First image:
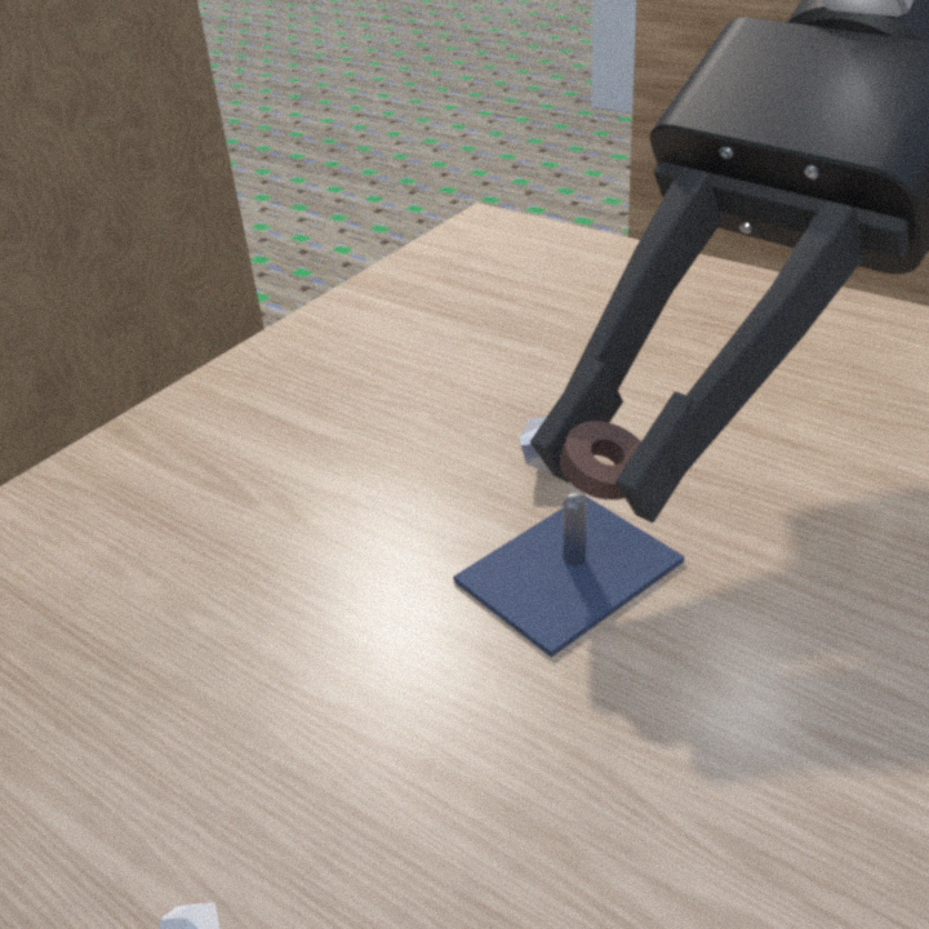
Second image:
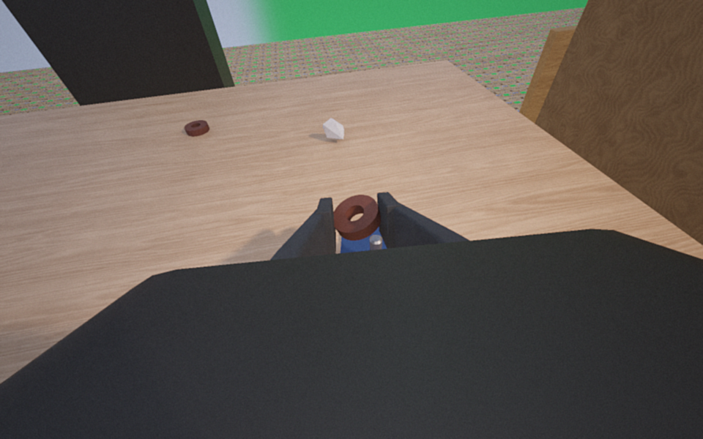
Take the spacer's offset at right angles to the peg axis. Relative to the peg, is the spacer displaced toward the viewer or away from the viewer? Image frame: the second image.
Toward the viewer
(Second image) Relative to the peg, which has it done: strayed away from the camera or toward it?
toward
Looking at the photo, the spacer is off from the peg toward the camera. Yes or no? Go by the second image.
Yes
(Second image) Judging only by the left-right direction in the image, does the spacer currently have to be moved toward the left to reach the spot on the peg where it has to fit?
No
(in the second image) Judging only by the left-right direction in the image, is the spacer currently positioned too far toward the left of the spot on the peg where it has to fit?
Yes
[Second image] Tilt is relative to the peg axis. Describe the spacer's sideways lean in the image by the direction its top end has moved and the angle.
Left, 17°
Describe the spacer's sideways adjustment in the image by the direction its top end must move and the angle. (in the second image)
Right, 17°
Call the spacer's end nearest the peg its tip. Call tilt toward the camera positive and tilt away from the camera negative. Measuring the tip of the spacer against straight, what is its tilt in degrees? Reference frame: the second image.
-5°
